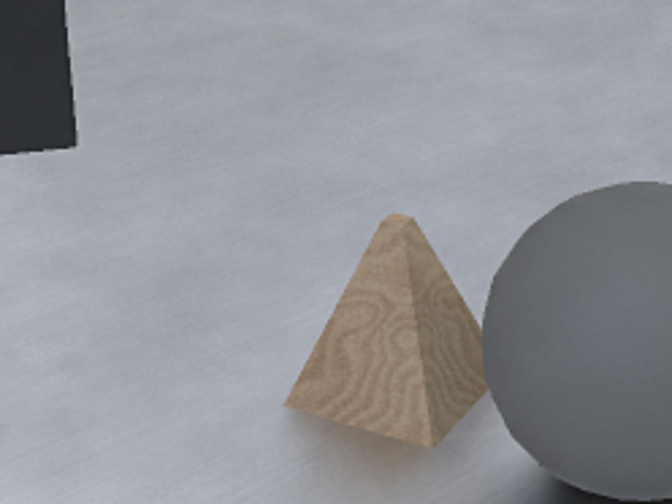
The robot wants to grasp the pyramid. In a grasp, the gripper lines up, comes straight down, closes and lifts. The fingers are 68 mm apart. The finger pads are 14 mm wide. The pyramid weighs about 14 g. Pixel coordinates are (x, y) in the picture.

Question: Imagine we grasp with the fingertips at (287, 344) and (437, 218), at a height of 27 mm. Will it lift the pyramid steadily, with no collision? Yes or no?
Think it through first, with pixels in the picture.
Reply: Way in: clear.
The fingers overlap it by 16 mm from their tips.
Width at the pads: 16 mm
Once gripped, the pads press on it about 20° from head-on.
Weight: about 14 g
Center of mass: (396, 340), 4 mm horizontally from the middle of where it's gripped
The pads can hold that.
Answer: Yes
